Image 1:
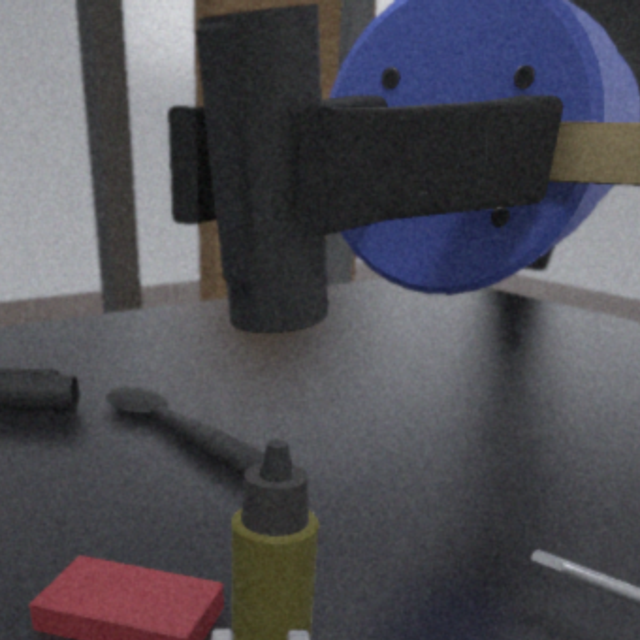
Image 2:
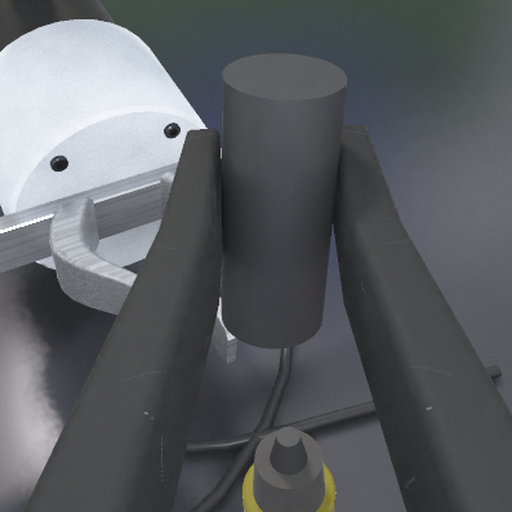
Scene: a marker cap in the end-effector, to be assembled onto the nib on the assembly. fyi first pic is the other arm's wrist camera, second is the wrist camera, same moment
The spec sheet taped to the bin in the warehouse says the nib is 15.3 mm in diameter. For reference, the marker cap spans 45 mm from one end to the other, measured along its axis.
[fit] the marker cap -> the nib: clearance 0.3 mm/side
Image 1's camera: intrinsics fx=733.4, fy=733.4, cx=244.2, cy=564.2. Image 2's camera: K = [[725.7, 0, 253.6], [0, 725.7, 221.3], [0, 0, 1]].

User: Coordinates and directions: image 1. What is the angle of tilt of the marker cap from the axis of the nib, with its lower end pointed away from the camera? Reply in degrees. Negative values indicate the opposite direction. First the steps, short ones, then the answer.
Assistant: If it were straight, the marker cap would be seen about 77° from end-on
It's seen about 73° from end-on
Its upper end leans 77 - 73 = 4° toward the camera, so its lower end points away from the camera
Answer: +4
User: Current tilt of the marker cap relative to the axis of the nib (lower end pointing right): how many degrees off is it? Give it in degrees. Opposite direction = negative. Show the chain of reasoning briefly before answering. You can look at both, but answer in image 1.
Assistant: Lower end at x=278, y=317
30 mm back along its center line: x=265, y=128
If it were straight, that would be at x=285, y=127
The difference has a component of 19.0 px left
At about 6.23 px/mm, that's 19.0 / 6.23 = 3.0 mm
Its upper end leans asin(3.0 / 30) = 6° that way, so its lower end points right
Answer: +6
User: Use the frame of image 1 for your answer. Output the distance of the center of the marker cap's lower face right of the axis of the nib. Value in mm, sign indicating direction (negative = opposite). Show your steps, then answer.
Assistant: Lower end at x=278, y=317, nib at x=277, y=443
Gap along the axis ≈ 27.3 mm
Pushed straight on, it lands at x=274, y=456
Its miss has a component of 2.6 px left
Scale that way ≈ 4.84 px/mm
Offset = 2.6 / 4.84 = 0.5 mm
Answer: -0.5
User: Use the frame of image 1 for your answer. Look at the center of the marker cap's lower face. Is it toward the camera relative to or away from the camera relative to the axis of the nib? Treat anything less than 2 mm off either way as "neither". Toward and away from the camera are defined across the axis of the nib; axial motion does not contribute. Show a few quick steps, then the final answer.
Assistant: Image 1: lower end at x=278, y=317, nib at x=277, y=443
Image 2: lower end at x=271, y=315, nib at x=288, y=436
Let g be the gap along the axis, d the offset away from image 1's camera, and s the offset to the right in image 1
s ≈ -0.5 mm
In image 1 it looks 22.7 mm out along the axis: 0.92 g + 0.38 d = 22.7
In image 2 it looks 20.6 mm out along the axis: 0.57 g - 0.72 d - 0.39 s = 20.6
Solving: g = 27.4 mm, d = -6.6 mm
Answer: Toward
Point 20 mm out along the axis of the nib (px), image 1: x=280, y=347
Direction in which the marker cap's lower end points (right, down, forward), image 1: [0.10, 0.81, 0.57]
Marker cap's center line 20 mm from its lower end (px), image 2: x=276, y=220
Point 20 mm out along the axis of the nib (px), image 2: x=287, y=369
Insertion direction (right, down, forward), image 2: [0.03, 0.78, 0.63]
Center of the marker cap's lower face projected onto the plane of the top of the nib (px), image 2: x=274, y=410
